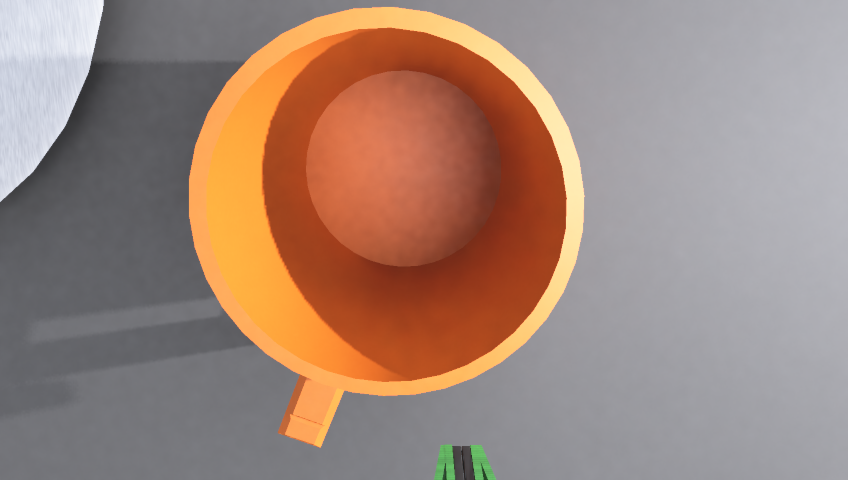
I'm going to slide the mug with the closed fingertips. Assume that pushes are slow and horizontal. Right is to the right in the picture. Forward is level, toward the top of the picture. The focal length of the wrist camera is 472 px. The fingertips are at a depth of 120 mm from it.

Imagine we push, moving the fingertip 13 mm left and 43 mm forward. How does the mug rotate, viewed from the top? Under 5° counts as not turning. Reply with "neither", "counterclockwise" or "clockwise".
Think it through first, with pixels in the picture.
The push goes from (460, 459) to (406, 301).
In the picture, it goes mostly up.
The center of mass is at (392, 204). Projected to the push's height, it's at (379, 237).
The push's line passes through the center of mass.
Pushing up, through the center of mass, slides it with almost no turn.
Answer: neither
